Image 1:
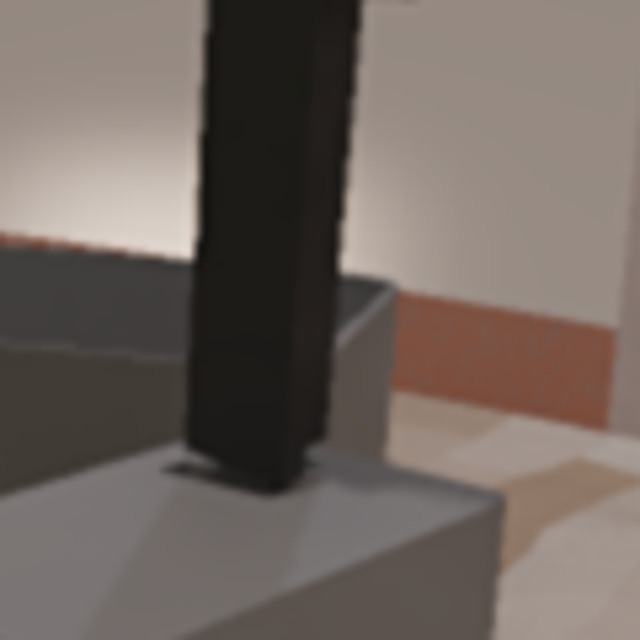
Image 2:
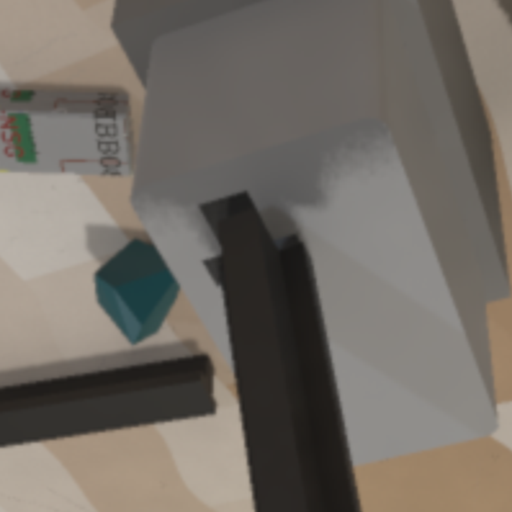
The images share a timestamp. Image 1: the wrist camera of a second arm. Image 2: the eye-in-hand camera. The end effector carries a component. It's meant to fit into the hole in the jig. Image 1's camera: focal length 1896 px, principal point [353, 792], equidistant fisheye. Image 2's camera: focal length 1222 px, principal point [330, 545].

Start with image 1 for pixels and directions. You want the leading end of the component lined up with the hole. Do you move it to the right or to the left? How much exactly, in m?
0.0016 m left
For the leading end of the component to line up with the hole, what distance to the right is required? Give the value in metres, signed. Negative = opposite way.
-0.0016
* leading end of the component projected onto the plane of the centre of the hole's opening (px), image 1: [268, 473]
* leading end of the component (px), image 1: [270, 449]
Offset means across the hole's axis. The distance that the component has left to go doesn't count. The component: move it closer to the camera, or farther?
Farther
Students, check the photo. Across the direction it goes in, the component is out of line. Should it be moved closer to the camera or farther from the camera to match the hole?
Farther
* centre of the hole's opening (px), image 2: [243, 237]
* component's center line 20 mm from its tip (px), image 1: [282, 269]
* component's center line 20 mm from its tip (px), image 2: [272, 356]
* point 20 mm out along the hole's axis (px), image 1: [263, 282]
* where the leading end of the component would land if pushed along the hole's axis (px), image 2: [254, 232]
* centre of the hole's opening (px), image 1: [253, 470]
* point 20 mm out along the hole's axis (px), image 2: [237, 339]
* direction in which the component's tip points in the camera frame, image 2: [-0.15, -0.86, 0.49]
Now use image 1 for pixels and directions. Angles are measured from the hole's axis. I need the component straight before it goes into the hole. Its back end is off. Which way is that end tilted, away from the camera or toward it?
Toward the camera.
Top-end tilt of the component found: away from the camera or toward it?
The top end is tilted 10° toward the camera.
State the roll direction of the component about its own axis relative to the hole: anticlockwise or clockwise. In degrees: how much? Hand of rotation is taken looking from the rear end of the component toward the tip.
0°
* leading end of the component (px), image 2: [253, 244]
